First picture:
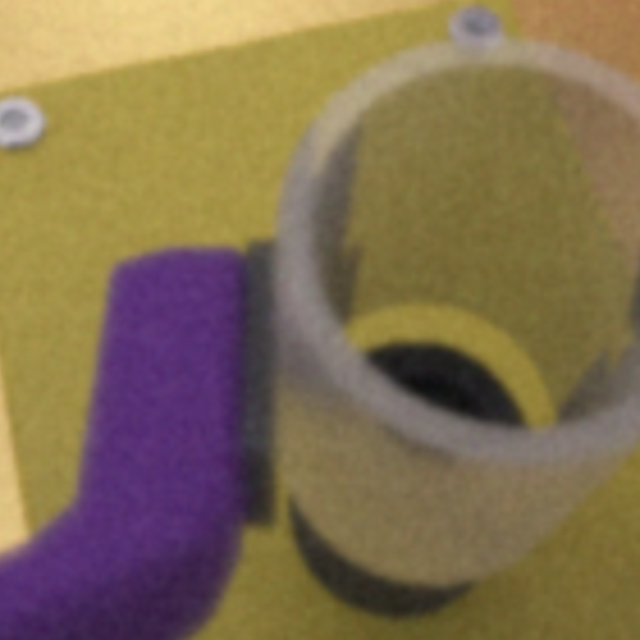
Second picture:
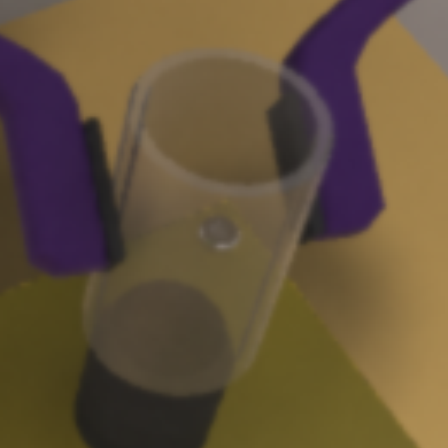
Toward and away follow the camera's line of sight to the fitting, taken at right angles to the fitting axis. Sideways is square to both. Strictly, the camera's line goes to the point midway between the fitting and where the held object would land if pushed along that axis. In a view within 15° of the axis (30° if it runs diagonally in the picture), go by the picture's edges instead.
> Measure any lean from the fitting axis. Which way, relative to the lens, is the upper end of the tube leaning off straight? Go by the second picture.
Away from the lens

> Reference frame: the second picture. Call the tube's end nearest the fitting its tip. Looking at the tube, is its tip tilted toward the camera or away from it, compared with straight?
toward
